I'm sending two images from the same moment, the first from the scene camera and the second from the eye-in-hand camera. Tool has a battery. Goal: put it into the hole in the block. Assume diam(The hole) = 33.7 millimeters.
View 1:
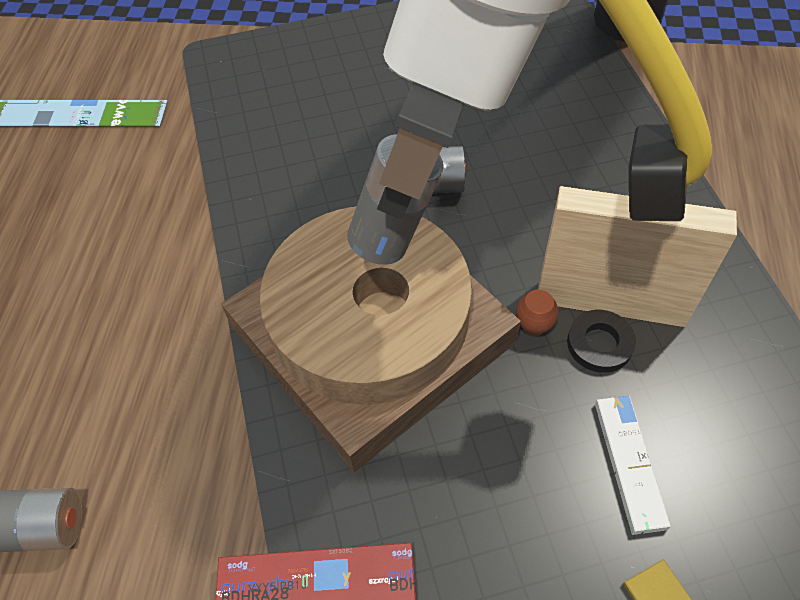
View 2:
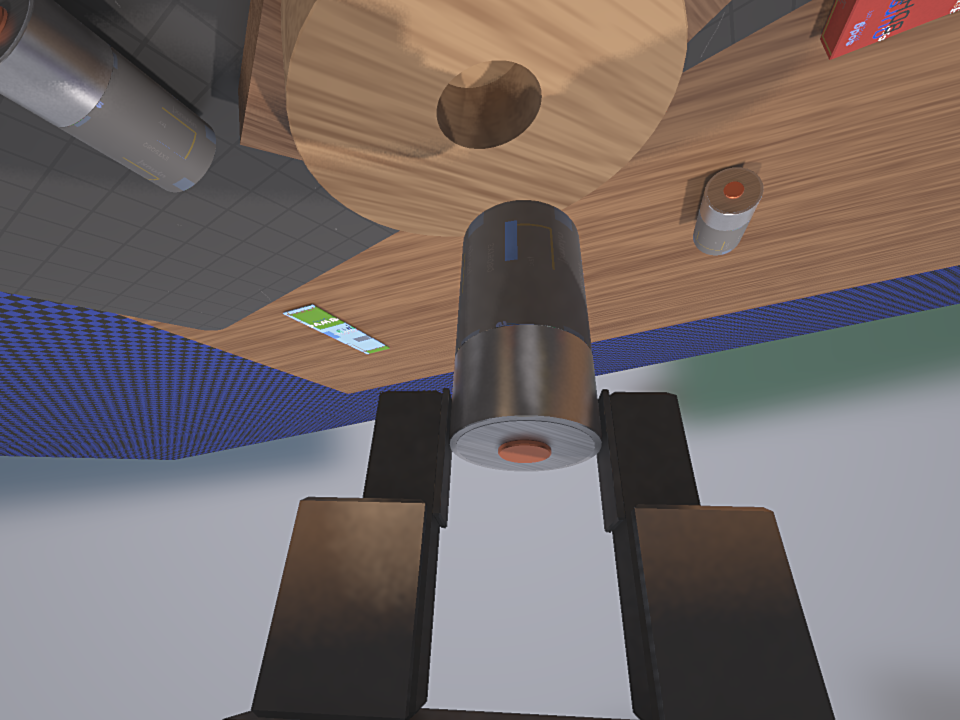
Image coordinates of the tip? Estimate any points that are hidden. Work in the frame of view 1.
(376, 241)
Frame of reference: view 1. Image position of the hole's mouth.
(380, 290)
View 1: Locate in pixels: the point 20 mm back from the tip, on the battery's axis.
(387, 215)
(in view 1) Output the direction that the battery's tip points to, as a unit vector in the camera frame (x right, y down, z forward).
[-0.29, 0.60, 0.75]
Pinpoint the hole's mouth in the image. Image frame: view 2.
(489, 109)
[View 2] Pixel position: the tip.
(520, 246)
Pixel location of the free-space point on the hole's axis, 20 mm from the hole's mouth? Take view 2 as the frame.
(500, 162)
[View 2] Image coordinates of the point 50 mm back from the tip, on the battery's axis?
(523, 403)
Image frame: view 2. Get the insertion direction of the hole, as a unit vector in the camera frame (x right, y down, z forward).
[-0.16, -0.96, 0.25]
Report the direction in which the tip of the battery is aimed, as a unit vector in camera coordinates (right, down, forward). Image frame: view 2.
[0.04, -0.86, 0.51]
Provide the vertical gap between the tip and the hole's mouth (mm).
49.5 mm
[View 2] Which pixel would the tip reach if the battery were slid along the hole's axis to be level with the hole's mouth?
(490, 107)
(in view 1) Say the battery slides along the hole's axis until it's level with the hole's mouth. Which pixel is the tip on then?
(381, 291)
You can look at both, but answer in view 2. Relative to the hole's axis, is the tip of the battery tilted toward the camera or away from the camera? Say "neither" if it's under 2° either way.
Away
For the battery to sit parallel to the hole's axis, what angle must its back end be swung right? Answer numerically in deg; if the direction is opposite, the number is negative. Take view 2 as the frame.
8
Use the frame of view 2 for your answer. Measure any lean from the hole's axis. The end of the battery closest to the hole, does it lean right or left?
It leans right.
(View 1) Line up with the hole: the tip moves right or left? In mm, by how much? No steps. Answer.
Left, 0.6 mm
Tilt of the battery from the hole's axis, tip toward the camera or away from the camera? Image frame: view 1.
Toward
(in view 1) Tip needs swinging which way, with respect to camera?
Away from the camera.
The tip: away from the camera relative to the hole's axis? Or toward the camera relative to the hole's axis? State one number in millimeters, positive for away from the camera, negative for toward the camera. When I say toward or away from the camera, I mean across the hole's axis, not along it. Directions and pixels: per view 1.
-0.8
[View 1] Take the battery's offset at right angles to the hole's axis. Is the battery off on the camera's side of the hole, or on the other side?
the camera's side
